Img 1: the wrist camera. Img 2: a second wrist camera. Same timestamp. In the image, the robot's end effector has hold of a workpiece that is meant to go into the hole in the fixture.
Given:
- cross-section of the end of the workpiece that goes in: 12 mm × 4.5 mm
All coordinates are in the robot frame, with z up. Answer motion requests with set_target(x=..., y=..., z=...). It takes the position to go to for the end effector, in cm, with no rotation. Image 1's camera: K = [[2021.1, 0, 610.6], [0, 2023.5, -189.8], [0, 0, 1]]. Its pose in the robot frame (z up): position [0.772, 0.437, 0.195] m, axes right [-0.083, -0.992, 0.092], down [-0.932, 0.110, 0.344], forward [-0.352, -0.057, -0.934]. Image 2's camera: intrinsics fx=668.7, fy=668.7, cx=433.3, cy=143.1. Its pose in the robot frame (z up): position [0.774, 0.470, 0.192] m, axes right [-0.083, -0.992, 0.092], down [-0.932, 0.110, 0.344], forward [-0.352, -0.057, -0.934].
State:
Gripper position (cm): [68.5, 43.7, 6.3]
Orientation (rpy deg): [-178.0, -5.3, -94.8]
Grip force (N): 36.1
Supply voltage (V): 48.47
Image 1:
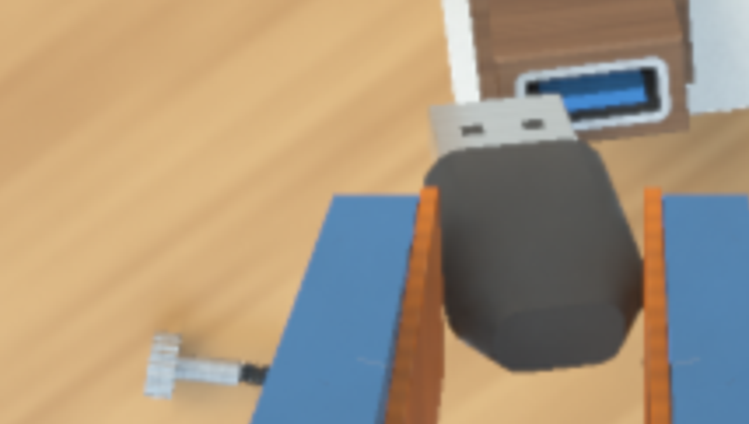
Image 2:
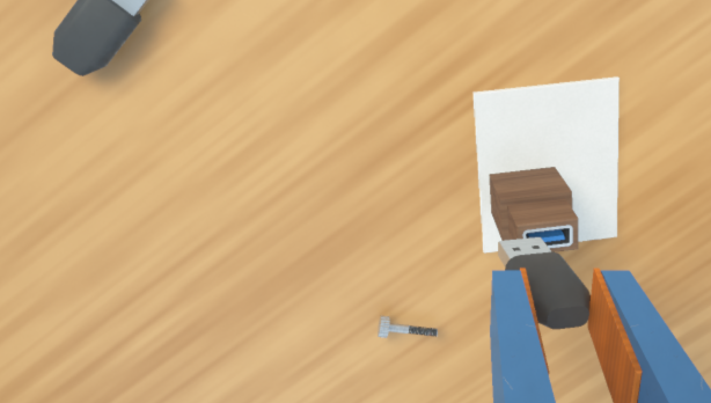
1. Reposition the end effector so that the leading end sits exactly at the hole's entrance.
set_target(x=68.4, y=42.8, z=5.8)

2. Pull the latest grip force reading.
36.1 N

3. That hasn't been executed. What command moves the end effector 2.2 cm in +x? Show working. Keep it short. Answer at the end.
Now at [68.5, 43.7, 6.3]
Move by [2.2, 0.0, 0.0]
x: 68.5 + 2.2 = 70.7
y: 43.7 + 0.0 = 43.7
z: 6.3 + 0.0 = 6.3
Answer: set_target(x=70.7, y=43.7, z=6.3)
